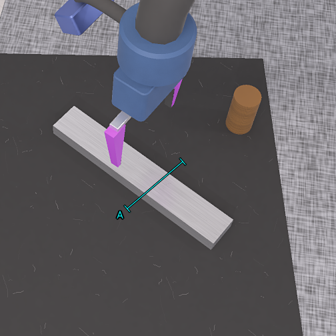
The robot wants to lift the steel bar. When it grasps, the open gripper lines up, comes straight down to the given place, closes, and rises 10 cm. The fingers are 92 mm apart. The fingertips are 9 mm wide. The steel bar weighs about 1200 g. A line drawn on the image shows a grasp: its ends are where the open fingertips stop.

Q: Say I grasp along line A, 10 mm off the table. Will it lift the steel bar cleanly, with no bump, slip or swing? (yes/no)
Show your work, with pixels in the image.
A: Open fingertips: (127, 208) and (182, 161)
Way in: clear.
The fingers overlap it by 7 mm from their tips.
Width at the pads: 39 mm
Once gripped, the pads press on it about 5° from head-on.
Weight: about 1200 g
Center of mass: (139, 174), 23 mm horizontally from the middle of where it's gripped
That's more twist than the pads can resist.
Answer: no
